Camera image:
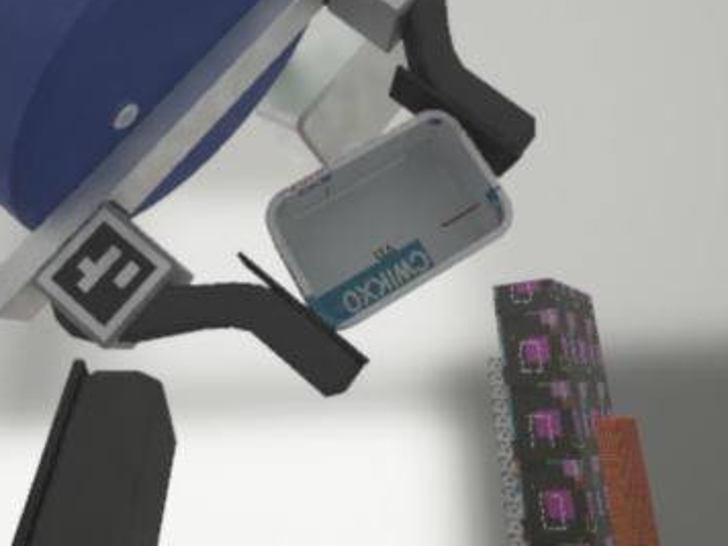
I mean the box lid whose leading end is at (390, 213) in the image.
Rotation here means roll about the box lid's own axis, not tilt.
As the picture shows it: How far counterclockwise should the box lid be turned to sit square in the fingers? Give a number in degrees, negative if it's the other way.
+21
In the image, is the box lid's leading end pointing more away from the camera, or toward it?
toward
